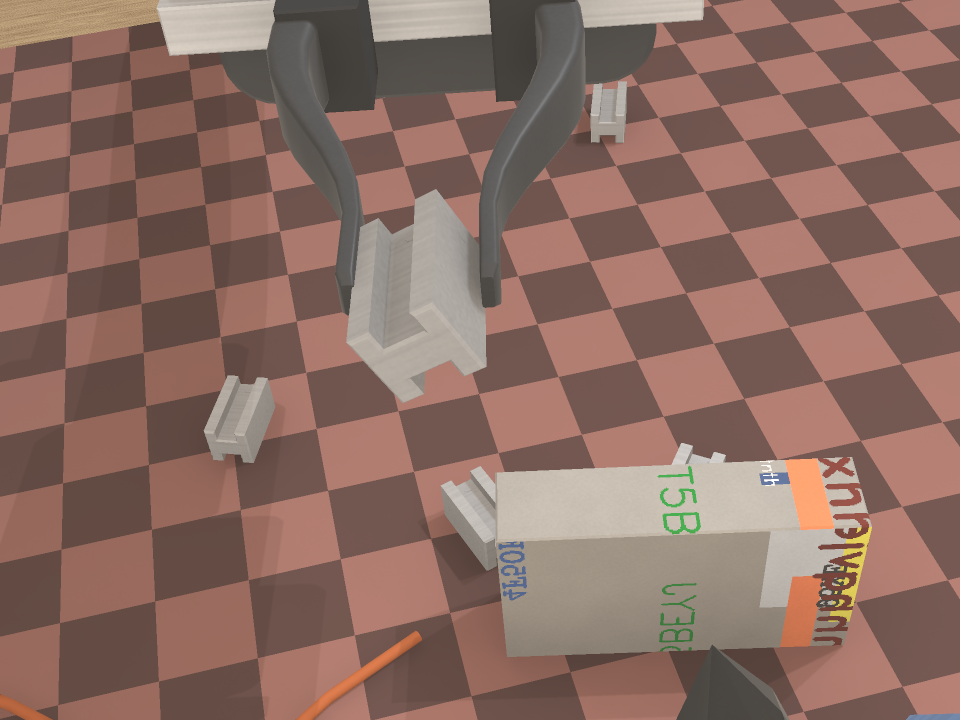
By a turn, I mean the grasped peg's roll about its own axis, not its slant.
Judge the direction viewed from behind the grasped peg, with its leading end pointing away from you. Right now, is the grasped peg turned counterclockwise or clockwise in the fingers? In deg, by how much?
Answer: Clockwise, 27°
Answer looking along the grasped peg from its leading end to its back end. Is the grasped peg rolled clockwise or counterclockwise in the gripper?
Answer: Counterclockwise
